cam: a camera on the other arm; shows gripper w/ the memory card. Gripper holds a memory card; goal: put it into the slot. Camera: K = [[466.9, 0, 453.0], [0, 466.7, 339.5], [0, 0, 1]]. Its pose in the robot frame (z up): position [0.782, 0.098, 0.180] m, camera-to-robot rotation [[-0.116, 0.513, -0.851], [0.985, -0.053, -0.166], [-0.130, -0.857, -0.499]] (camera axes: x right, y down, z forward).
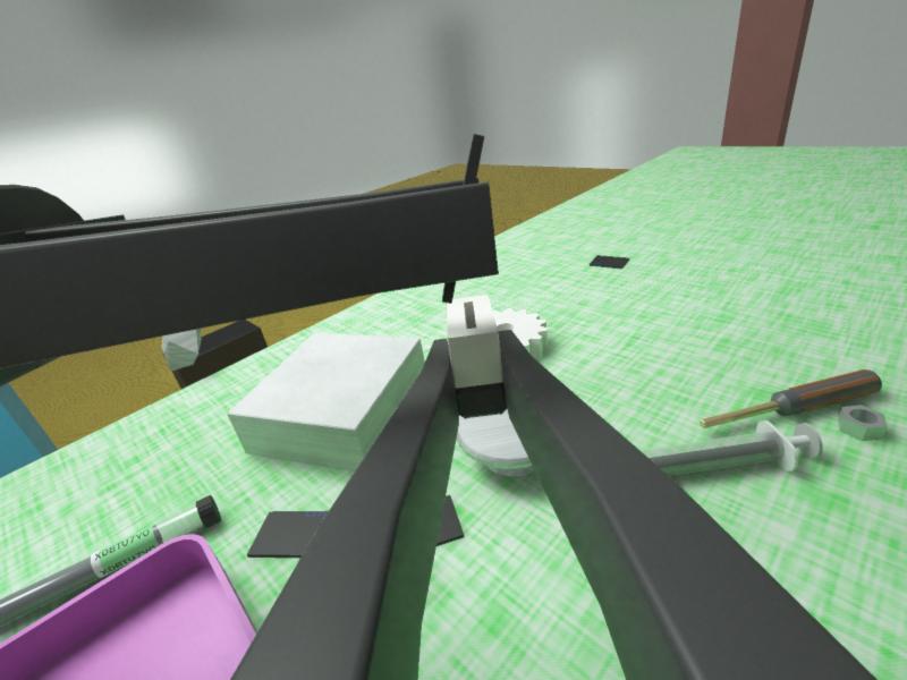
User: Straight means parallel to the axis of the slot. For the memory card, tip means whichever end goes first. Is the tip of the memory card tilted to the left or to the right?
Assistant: The tip is tilted to the left.

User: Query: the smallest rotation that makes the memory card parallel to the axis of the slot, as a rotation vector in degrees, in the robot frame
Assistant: [17, 12, 3]
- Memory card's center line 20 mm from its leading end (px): (464, 205)
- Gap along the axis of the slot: 12.2 mm

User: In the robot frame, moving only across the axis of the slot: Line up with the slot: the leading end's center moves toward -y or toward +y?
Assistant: +y

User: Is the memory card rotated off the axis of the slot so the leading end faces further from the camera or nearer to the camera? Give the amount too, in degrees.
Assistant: 9° nearer

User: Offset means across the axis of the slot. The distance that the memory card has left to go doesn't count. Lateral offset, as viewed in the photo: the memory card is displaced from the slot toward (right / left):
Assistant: Left

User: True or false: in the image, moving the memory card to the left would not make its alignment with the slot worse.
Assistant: False
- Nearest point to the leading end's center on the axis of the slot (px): (464, 271)
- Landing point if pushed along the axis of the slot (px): (454, 347)

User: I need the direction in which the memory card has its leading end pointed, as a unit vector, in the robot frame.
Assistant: [0.35, -0.27, -0.89]
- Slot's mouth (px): (469, 313)

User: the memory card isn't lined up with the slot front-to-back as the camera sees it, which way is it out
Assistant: forward, toward the camera

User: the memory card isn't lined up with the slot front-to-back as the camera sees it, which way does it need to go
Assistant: back, away from the camera
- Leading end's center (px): (446, 296)

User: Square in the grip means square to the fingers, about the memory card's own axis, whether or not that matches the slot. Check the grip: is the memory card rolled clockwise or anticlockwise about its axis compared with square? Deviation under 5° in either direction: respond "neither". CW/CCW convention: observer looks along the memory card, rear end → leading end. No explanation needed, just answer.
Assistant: neither

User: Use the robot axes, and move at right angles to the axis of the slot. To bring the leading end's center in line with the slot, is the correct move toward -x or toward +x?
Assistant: -x
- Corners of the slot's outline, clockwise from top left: (463, 302), (472, 301), (477, 327), (466, 329)

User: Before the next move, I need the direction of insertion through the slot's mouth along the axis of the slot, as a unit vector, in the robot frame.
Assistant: [0.16, 0.03, -0.99]
